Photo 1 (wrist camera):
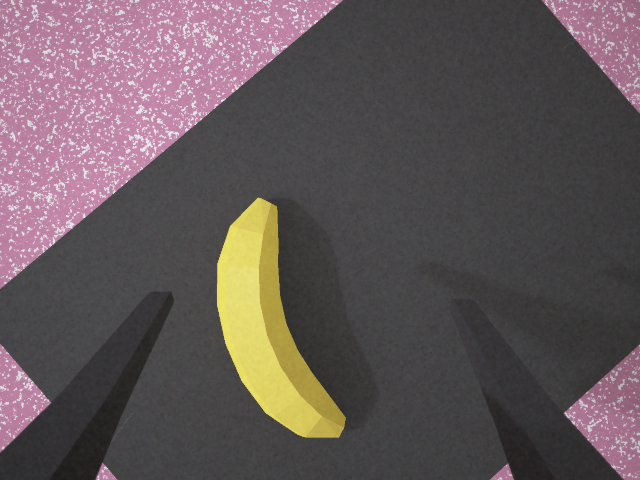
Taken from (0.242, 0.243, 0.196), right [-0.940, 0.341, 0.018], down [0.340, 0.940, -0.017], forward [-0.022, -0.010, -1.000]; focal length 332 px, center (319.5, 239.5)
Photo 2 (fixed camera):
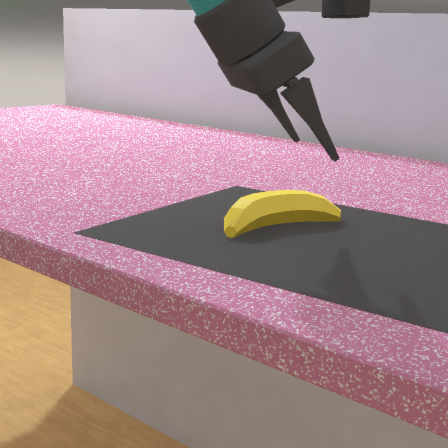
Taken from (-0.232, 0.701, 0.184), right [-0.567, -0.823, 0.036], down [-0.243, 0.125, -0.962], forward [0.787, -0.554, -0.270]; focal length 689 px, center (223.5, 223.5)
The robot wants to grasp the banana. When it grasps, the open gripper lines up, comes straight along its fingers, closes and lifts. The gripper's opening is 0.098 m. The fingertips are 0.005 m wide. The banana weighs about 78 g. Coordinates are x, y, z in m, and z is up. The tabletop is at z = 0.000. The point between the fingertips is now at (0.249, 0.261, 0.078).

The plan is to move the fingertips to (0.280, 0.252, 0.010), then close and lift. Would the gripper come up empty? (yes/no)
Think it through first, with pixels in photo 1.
Open fingertips: (165, 281) and (342, 285)
Their height above the table: 0.010 m
Way in: clear.
The fingers overlap it by 0.026 m from their tips.
Width at the pads: 0.034 m
Once gripped, the pads press on it head-on.
Weight: about 78 g
Center of mass: (267, 329)
The pads can hold that.
Answer: no

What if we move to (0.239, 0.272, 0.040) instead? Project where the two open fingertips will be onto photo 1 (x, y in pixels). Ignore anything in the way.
(235, 298) and (444, 302)

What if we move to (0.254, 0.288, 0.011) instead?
(231, 327) and (408, 331)

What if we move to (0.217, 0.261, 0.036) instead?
(272, 260) and (475, 265)

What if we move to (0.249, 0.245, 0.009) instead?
(215, 249) and (390, 253)

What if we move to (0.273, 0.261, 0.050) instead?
(146, 305) and (372, 310)

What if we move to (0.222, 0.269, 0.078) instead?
(251, 291) and (527, 297)

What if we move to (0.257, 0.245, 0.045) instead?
(175, 257) and (392, 262)

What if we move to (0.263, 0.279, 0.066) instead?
(166, 348) and (418, 353)
